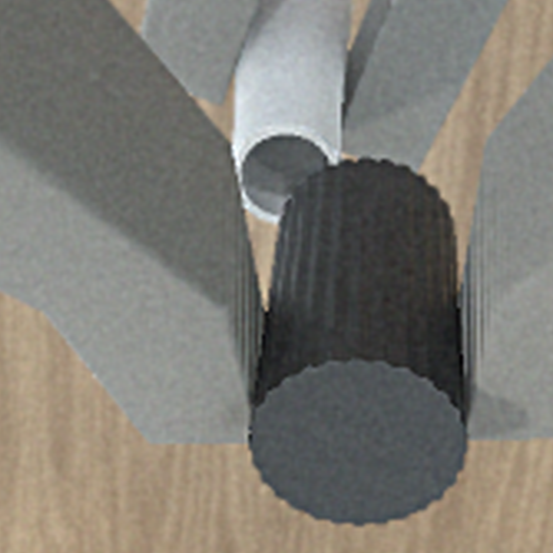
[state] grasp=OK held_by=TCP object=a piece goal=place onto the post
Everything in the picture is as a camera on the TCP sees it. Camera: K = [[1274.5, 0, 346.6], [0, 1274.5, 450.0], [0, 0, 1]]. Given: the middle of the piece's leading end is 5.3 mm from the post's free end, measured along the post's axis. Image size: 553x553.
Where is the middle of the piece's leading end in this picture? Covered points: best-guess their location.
(366, 237)

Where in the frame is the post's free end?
(286, 176)

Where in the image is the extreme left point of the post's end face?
(230, 177)

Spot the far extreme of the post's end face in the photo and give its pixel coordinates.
(288, 225)

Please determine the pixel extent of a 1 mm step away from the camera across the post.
9.6

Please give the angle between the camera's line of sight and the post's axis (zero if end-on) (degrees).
29

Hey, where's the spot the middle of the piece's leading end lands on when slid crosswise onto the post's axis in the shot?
(285, 205)

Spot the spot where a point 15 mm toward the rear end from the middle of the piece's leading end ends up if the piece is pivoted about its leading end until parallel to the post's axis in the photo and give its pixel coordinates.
(372, 332)

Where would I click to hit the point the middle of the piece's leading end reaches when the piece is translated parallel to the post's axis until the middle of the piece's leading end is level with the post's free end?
(364, 208)

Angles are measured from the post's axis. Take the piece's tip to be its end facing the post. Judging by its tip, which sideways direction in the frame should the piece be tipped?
Left

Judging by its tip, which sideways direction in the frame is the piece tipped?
Right

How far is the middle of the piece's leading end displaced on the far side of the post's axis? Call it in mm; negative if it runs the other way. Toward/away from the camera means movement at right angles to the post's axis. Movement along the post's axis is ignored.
3.5

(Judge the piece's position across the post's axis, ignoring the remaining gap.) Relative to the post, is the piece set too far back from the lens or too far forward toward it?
Too far back from the lens, 3.5 mm.

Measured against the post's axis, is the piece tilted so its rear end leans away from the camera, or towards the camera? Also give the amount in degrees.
0°
